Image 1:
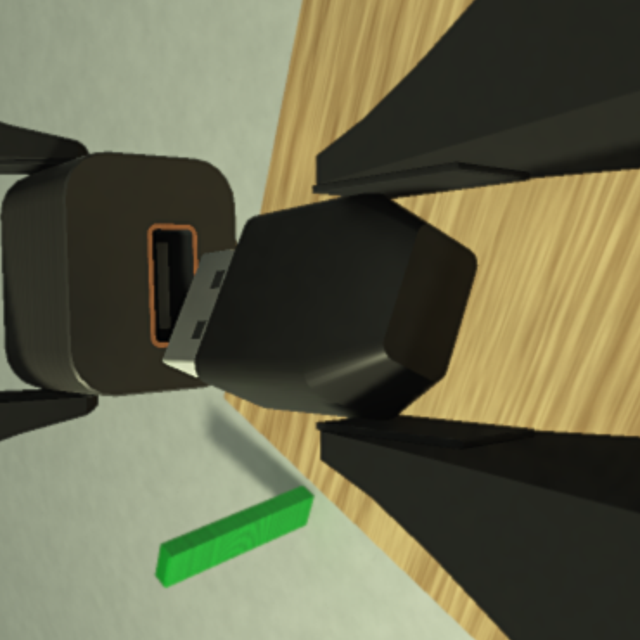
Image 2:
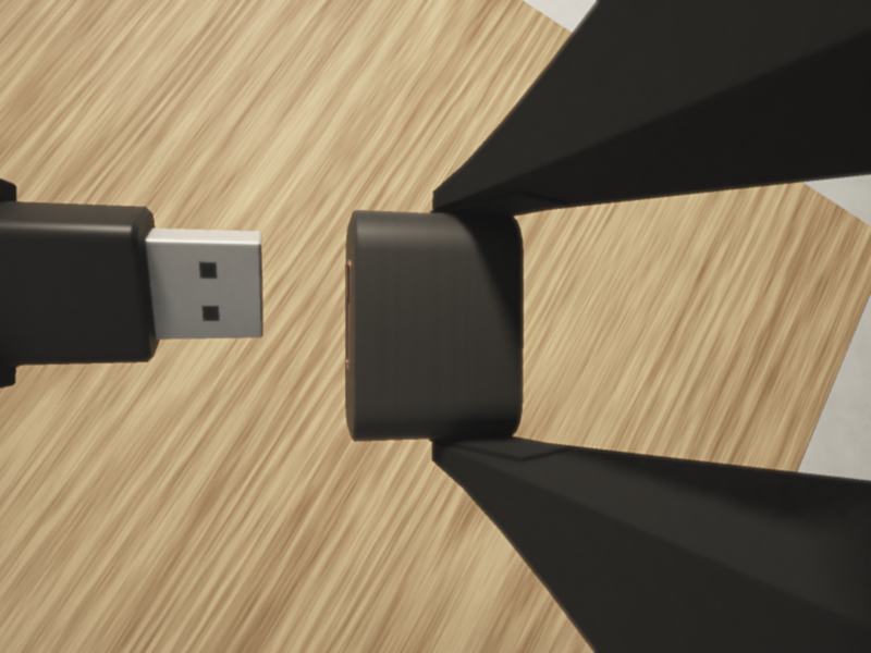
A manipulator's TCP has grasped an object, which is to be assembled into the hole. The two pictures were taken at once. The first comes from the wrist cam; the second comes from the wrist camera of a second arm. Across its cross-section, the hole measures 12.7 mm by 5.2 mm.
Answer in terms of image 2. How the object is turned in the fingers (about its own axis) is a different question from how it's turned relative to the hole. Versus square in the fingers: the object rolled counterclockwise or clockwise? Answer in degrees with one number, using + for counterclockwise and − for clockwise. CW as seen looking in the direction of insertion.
-24
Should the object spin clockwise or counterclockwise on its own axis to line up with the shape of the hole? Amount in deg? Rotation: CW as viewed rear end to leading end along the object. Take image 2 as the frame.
counterclockwise, 25°
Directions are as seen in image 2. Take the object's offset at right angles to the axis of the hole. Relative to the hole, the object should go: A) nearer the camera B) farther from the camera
B
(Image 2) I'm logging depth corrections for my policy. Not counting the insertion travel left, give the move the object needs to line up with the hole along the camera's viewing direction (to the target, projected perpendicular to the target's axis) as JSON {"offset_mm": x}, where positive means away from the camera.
{"offset_mm": 2.8}
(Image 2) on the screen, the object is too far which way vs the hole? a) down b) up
b
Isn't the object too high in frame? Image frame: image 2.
Yes
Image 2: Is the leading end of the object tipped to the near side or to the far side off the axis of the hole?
far side
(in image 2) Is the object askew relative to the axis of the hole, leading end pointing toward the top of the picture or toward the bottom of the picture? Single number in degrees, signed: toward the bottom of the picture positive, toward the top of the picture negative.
-1
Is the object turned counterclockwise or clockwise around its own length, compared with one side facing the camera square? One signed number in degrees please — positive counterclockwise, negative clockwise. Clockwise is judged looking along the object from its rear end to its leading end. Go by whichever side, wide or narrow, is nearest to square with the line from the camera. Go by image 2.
-22
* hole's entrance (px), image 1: [174, 285]
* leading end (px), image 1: [200, 315]
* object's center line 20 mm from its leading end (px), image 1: [309, 309]
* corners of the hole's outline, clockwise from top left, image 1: [151, 228], [192, 229], [196, 340], [155, 343]
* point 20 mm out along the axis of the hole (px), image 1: [277, 277]
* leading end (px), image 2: [262, 285]
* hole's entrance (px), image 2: [348, 314]
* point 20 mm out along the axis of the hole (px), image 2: [180, 313]
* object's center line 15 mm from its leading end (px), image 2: [123, 284]
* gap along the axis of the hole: 10.3 mm
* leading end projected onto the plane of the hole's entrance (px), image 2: [349, 286]
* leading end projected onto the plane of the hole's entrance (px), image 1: [152, 316]
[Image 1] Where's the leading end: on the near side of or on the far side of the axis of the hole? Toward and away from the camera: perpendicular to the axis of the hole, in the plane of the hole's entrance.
near side
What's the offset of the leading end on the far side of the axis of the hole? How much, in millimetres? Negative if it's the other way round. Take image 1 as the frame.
-3.0
